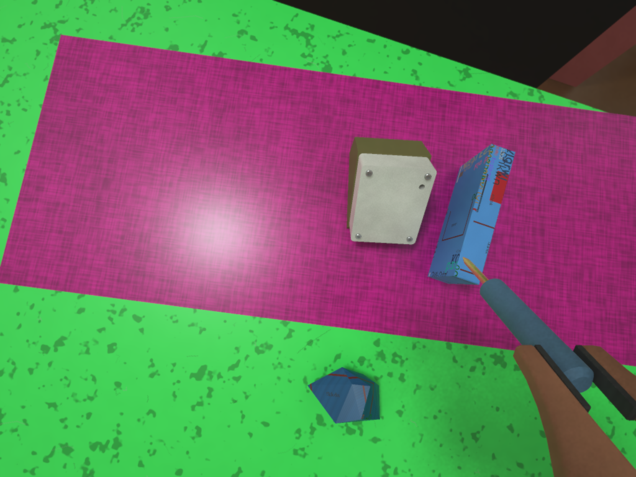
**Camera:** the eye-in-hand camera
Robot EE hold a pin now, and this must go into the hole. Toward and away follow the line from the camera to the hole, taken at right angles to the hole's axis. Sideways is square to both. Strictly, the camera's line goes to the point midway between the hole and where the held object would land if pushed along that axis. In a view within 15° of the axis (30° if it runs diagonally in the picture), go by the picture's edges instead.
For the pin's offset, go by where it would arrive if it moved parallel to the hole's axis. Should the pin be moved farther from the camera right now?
No
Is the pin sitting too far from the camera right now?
Yes
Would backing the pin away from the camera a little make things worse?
Yes
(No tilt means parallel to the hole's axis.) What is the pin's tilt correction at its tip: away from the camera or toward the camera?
The tip needs 9° toward the camera.
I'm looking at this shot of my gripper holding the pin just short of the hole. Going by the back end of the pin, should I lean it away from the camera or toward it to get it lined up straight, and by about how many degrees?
Away from the camera, 9°
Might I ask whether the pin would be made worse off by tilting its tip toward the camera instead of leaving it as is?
No
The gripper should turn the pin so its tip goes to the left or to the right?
So the tip goes to the right.
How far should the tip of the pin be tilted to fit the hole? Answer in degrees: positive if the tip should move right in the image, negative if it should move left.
+8°
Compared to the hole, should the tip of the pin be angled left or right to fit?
Right.
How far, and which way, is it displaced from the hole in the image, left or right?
2.1 mm right
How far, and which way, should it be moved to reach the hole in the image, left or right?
2.1 mm left
